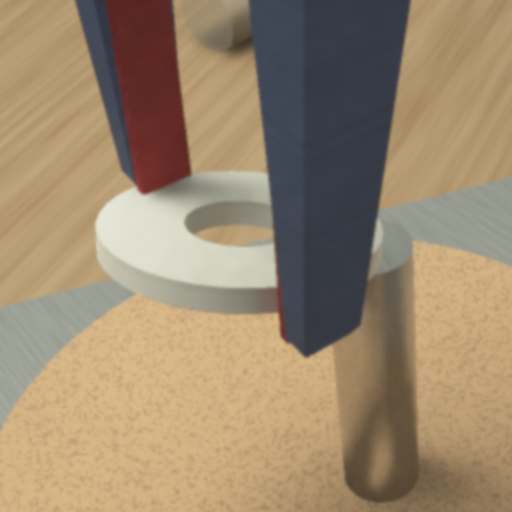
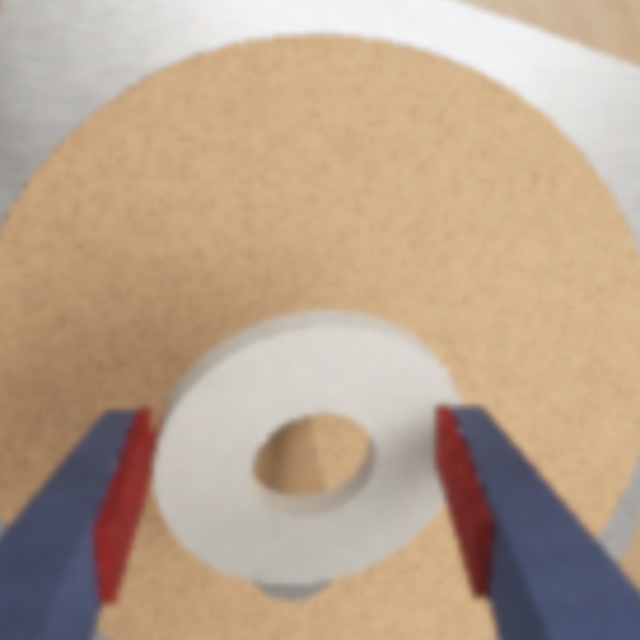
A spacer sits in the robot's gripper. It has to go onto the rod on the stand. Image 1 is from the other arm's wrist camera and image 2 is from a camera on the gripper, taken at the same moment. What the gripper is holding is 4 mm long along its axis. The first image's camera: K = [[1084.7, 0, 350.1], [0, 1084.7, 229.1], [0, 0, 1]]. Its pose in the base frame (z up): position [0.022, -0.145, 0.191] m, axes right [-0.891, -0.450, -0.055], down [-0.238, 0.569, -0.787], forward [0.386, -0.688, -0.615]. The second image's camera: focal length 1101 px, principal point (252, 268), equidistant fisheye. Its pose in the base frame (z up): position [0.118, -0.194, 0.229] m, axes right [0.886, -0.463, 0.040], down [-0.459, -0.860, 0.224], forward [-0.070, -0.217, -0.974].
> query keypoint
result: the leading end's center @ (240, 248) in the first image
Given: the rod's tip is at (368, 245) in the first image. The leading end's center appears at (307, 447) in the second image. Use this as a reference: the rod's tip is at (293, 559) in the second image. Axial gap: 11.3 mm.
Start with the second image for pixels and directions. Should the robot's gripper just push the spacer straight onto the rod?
No. Tilt the spacer's tail end 5° left and 15° closer to the camera, pivoting on its leading end. Move the spacer 5.2 mm left and 23.3 mm farther from the camera. Then guide it straight on.
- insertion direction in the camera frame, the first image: [0.06, 0.79, 0.61]
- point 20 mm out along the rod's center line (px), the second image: (303, 624)
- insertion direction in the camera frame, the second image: [-0.04, -0.22, 0.97]
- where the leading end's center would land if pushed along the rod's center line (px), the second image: (301, 419)
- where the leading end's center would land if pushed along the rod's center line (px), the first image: (248, 301)
